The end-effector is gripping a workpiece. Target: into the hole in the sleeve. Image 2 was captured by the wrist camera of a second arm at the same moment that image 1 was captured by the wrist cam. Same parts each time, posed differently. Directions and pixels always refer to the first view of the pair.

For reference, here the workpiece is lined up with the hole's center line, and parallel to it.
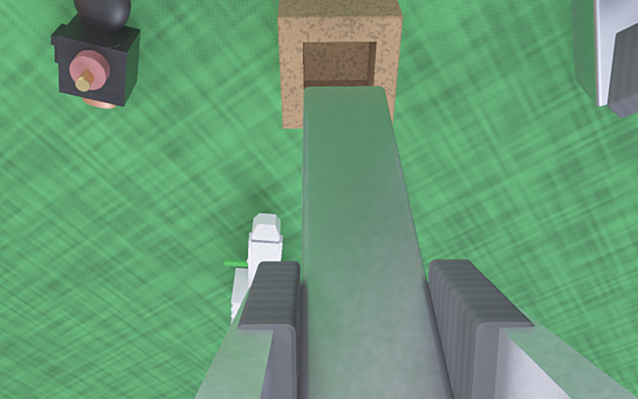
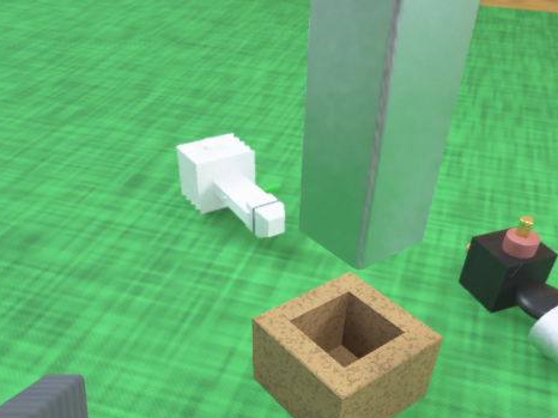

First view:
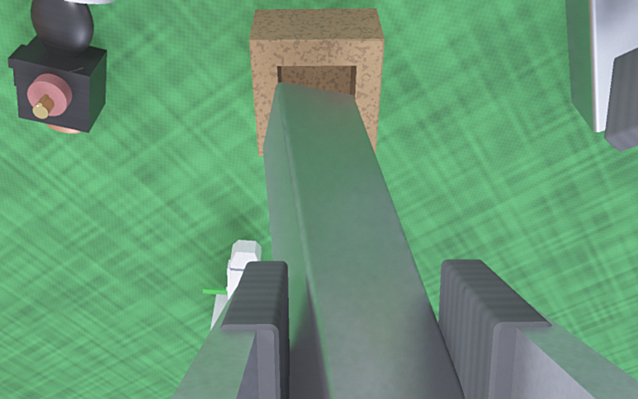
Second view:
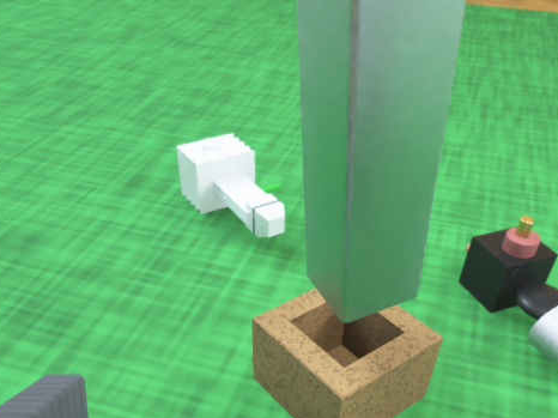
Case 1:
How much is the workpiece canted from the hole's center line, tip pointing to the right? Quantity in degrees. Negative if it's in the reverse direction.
-6

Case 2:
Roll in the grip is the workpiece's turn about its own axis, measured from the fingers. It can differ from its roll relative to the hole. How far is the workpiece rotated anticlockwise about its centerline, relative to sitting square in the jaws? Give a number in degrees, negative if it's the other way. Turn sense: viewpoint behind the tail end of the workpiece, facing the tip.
-14

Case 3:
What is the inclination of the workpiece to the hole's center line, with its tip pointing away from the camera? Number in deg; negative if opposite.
0
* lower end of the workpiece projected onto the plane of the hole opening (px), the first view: (307, 101)

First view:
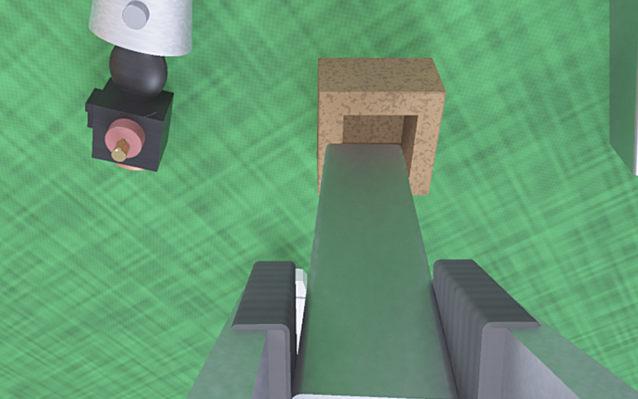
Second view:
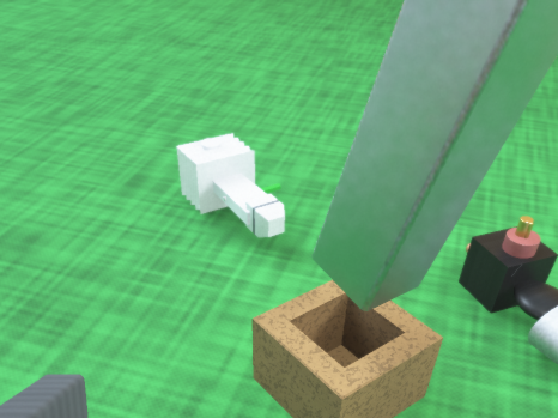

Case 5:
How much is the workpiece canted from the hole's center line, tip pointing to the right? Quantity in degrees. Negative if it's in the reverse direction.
2

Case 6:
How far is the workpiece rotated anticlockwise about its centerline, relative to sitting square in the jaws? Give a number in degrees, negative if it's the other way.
0

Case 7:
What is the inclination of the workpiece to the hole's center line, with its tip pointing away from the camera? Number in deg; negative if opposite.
14
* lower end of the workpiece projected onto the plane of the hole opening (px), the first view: (358, 151)

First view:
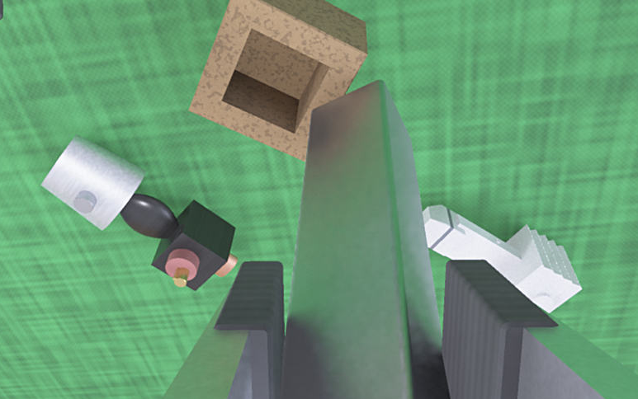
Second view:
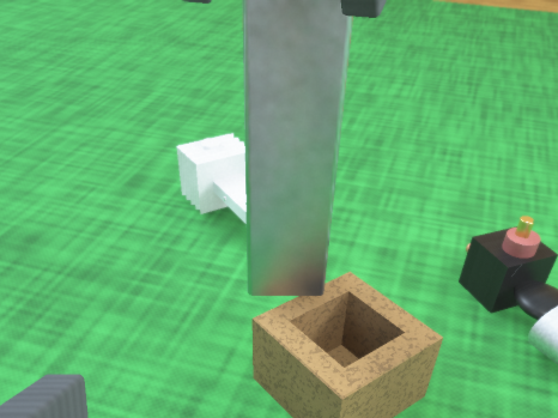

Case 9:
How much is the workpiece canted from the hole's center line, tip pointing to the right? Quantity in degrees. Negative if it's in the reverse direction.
0

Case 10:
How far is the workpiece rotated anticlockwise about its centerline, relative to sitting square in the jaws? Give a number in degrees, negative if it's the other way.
27

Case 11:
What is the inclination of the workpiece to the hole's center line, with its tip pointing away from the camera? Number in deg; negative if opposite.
0
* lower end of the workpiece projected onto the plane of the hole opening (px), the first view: (361, 122)

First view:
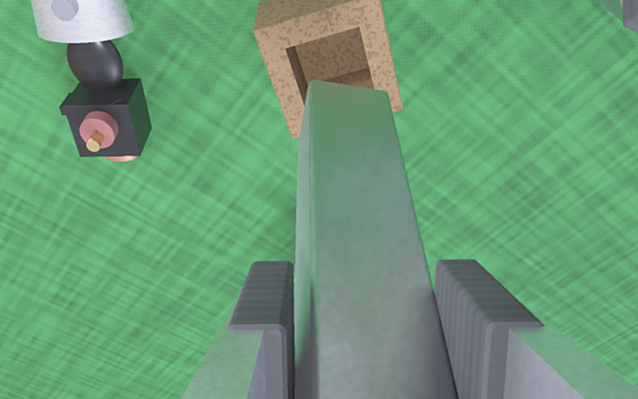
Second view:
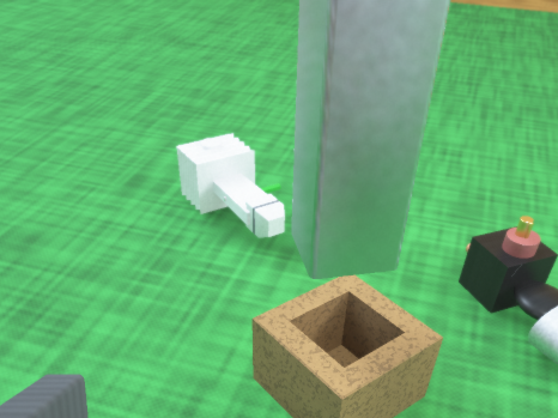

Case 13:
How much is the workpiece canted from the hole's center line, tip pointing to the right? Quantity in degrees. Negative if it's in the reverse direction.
0

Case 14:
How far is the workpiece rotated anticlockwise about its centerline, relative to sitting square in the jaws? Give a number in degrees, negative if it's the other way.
-10

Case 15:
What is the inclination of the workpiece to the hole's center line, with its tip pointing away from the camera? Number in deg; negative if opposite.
-1
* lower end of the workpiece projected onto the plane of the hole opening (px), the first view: (338, 84)

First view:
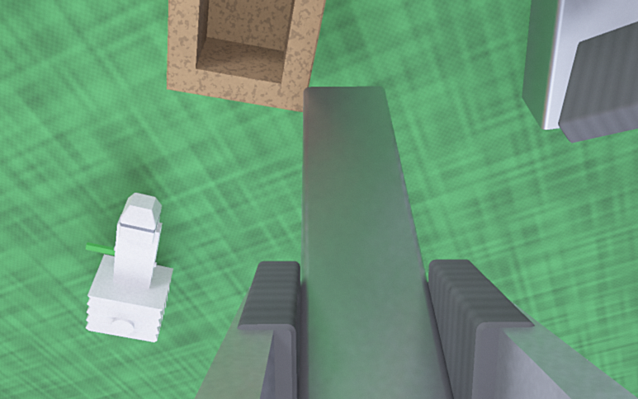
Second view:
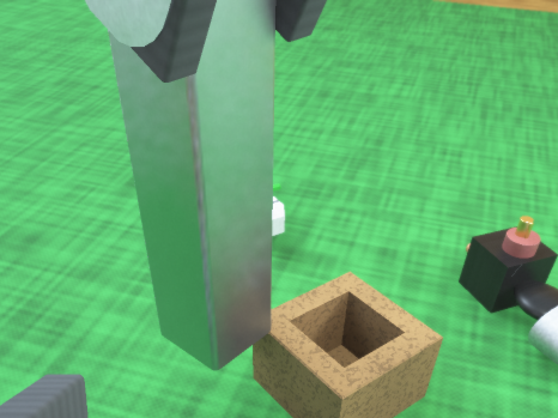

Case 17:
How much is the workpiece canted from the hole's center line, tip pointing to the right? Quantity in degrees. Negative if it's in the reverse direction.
0

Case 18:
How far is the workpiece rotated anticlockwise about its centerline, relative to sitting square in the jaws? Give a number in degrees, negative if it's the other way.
0

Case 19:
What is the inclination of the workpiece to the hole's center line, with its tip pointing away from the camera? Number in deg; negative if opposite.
0
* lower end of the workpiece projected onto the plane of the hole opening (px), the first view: (343, 122)
